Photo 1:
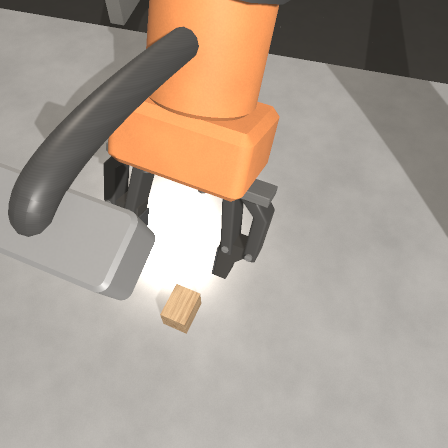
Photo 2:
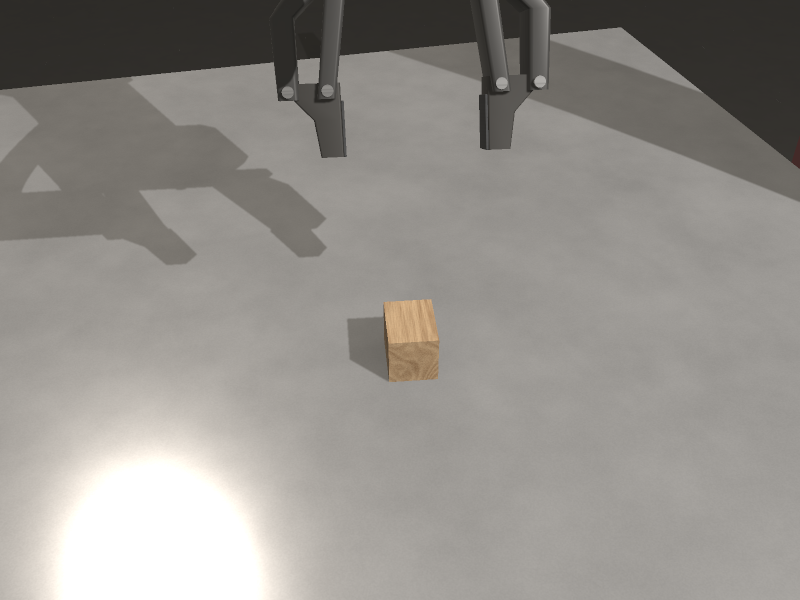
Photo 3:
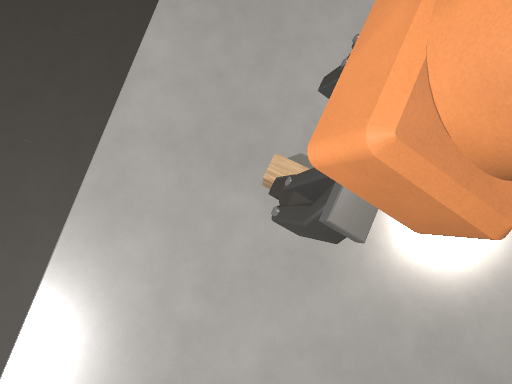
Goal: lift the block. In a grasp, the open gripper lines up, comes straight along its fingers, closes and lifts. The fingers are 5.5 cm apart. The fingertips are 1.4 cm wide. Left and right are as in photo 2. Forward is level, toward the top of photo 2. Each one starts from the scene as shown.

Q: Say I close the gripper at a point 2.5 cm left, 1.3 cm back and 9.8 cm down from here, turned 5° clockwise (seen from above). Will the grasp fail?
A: Yes.

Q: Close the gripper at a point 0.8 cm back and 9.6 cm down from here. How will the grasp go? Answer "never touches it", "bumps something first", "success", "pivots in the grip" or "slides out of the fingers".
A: success

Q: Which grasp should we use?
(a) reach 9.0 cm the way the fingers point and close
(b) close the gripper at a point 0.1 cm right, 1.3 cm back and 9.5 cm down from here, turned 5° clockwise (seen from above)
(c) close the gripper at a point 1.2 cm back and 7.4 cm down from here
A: (b)

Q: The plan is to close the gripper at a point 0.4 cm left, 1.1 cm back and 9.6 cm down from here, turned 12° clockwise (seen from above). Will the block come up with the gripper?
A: Yes.

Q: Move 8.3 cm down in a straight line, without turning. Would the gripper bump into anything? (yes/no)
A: no

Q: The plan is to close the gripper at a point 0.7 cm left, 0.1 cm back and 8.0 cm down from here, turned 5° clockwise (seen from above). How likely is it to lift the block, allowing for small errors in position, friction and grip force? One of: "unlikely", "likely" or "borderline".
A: borderline

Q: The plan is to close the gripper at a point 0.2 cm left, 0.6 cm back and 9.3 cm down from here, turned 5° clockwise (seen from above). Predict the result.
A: It's held firmly, and lifts cleanly.

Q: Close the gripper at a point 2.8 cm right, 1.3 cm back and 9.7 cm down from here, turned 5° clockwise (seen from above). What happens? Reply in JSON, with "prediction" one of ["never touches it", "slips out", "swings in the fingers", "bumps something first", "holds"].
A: {"prediction": "bumps something first"}
